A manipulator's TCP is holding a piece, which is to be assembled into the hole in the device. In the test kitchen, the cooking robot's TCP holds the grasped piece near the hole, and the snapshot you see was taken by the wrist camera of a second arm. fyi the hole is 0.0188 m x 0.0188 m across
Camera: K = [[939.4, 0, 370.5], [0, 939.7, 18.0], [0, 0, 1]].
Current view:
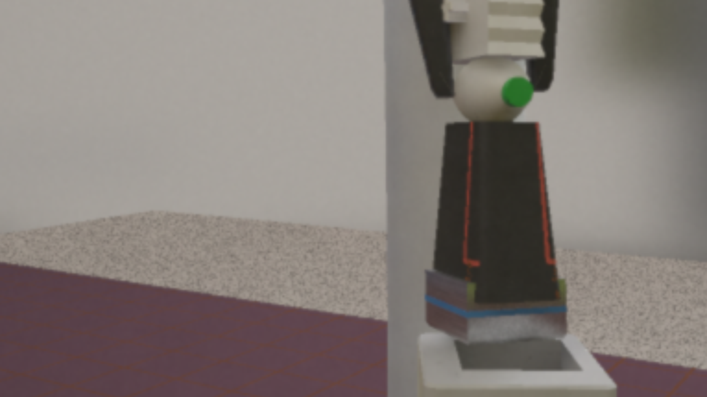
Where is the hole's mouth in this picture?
(514, 354)

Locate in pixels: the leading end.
(493, 332)

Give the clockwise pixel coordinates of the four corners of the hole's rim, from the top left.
(453, 339), (561, 340), (583, 371), (461, 370)

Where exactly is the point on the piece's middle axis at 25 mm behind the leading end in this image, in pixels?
(491, 181)

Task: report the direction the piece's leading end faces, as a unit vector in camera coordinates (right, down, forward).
[0.00, 0.99, -0.13]

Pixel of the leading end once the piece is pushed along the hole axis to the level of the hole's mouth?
(494, 348)

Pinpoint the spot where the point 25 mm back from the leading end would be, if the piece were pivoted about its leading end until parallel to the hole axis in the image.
(492, 182)

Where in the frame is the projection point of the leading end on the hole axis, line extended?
(514, 337)

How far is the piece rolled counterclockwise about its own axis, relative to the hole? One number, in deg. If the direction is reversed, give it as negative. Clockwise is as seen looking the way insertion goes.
20

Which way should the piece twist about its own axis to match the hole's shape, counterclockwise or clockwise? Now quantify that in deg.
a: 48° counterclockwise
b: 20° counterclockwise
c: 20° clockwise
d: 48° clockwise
c

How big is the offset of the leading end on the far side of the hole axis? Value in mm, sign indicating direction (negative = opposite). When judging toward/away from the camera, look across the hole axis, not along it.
3.3

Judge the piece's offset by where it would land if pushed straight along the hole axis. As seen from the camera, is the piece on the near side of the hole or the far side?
far

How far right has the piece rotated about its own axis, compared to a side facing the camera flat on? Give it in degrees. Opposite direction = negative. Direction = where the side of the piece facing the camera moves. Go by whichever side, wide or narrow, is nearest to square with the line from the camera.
26

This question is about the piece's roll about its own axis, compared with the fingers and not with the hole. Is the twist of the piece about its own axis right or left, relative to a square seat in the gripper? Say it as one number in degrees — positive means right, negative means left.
20

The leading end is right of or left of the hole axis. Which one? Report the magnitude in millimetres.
3.4 mm left

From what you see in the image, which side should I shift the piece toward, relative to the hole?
The right

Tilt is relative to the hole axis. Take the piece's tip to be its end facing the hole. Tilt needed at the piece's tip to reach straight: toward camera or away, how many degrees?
Away, 3°

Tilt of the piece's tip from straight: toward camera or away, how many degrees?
Toward, 3°
